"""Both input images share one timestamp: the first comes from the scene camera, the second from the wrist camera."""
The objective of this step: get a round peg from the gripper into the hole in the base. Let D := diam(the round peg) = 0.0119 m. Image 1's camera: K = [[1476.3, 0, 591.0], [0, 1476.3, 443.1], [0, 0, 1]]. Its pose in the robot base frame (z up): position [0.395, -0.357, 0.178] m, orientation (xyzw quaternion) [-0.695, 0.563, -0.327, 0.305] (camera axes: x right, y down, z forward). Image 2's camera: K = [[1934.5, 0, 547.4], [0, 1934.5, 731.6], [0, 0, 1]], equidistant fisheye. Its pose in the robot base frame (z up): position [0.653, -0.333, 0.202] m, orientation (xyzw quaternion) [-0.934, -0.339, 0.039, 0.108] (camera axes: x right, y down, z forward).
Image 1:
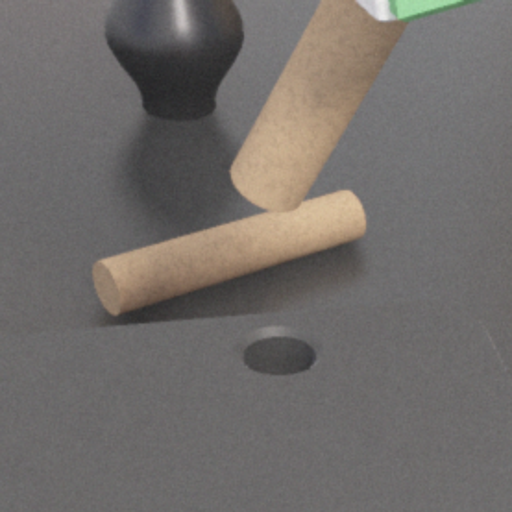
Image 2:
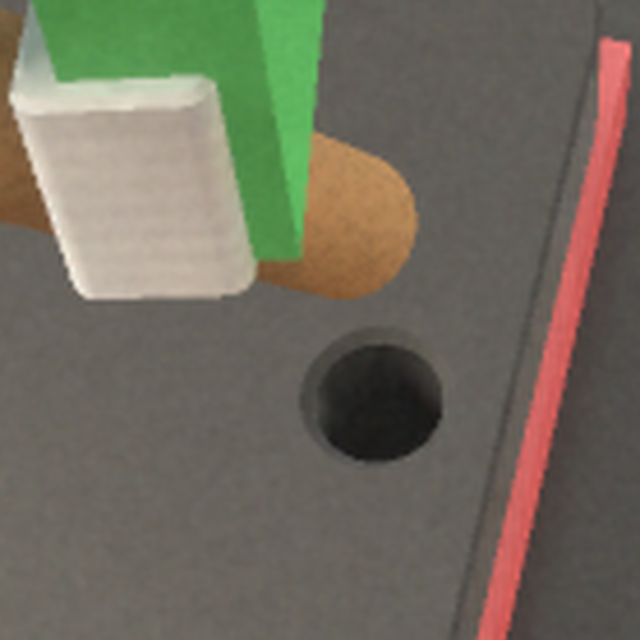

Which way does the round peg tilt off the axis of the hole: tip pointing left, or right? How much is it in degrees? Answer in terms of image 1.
left, 24°
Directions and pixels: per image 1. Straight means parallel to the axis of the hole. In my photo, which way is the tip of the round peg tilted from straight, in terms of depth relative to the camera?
Away from the camera
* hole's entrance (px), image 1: [279, 350]
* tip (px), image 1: [266, 184]
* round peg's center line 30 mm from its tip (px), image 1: [350, 37]
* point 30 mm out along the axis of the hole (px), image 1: [276, 191]
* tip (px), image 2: [347, 225]
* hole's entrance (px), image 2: [378, 397]
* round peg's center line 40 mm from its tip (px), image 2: [70, 138]
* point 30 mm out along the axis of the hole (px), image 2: [347, 250]
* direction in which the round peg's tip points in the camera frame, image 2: [0.33, -0.10, 0.94]
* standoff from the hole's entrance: 31.4 mm
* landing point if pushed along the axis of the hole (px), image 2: [379, 382]
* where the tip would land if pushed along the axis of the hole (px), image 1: [270, 351]
